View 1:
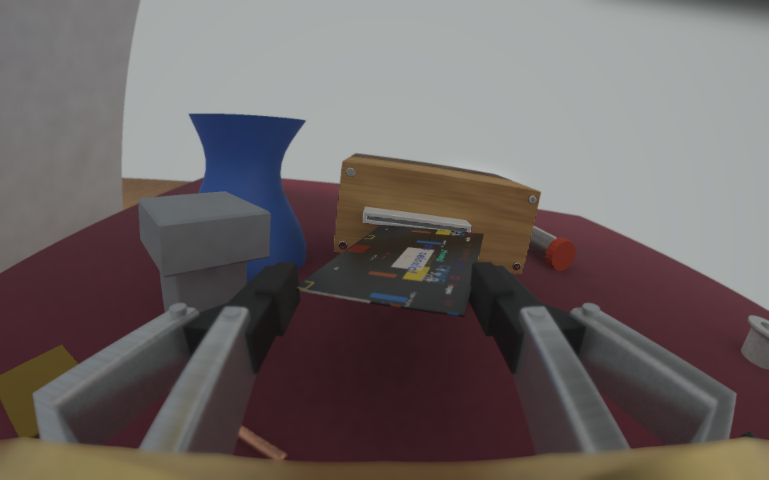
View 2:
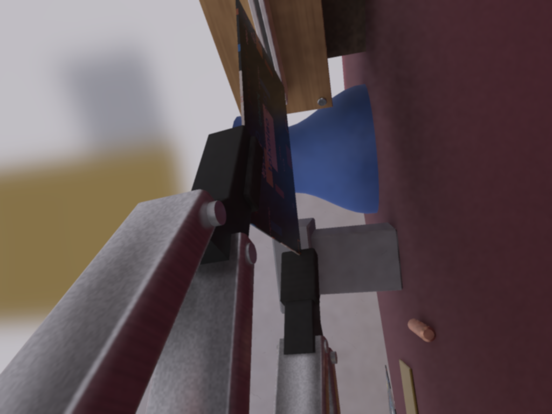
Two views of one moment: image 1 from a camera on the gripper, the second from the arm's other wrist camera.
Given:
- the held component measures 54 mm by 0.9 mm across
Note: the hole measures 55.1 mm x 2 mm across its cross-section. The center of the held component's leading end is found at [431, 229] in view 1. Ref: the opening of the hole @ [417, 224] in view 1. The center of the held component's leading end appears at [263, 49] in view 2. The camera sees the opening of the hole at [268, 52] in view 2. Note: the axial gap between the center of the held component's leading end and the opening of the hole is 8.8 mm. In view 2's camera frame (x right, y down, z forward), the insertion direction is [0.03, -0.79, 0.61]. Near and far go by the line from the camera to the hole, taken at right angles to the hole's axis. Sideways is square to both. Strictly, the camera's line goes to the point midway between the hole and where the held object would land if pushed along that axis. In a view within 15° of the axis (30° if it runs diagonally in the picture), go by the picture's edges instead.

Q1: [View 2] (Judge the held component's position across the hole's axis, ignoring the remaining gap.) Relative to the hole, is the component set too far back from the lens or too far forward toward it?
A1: Too far forward toward the lens, 6 mm.
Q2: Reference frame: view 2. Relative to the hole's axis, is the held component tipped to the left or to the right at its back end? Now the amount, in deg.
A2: 8° right
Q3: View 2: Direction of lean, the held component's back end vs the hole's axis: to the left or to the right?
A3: Right
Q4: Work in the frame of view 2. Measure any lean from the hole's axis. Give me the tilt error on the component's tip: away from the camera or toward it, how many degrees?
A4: Toward the camera, 17°
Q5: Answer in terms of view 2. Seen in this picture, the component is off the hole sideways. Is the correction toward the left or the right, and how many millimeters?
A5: Toward the right, 2 mm
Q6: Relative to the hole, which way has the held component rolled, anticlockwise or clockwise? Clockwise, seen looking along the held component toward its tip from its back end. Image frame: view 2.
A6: Anticlockwise
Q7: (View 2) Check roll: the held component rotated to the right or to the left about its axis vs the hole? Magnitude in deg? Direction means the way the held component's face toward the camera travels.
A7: 8° left
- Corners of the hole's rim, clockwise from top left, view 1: [367, 216], [466, 229], [466, 232], [367, 219]
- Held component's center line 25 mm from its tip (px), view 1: [420, 243]
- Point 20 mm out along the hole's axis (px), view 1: [421, 234]
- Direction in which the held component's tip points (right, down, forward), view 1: [0.32, -0.27, 0.91]
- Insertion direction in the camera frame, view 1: [0.00, -0.29, 0.96]
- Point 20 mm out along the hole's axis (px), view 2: [266, 76]
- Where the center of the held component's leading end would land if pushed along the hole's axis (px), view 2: [264, 39]
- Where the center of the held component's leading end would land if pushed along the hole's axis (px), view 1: [429, 225]
